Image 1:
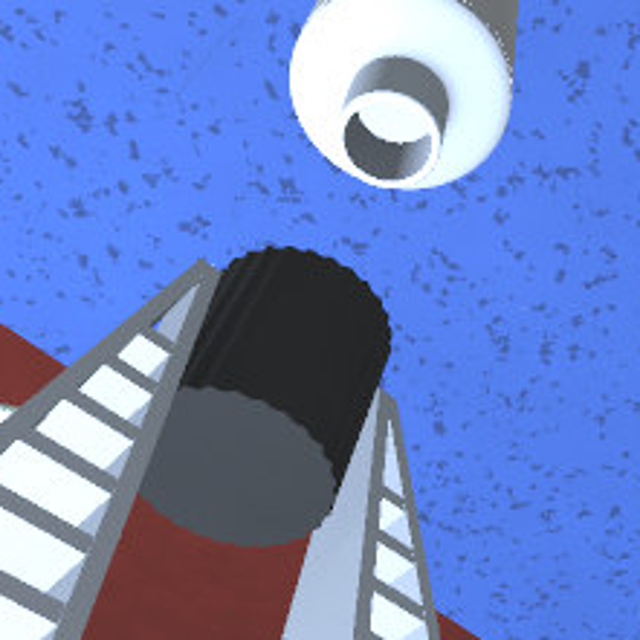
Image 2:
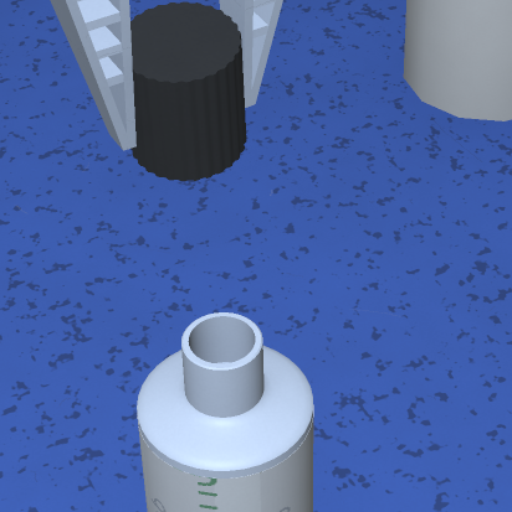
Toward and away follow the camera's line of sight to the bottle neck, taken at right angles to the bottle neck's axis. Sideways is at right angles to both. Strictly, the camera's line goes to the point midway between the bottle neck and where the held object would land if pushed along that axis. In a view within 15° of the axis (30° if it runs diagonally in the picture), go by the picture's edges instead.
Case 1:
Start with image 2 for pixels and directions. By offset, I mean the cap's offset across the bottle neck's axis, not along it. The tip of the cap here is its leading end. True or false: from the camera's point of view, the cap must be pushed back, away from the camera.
True

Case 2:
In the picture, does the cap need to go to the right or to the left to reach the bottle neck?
It needs to go to the right.

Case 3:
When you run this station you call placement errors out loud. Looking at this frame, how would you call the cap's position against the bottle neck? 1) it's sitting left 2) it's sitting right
1

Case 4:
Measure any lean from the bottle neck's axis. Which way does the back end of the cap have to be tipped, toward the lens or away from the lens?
Away from the lens

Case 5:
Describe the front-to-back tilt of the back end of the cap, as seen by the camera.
Leaning toward the camera

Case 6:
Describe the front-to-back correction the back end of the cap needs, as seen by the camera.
Leaning away from the camera
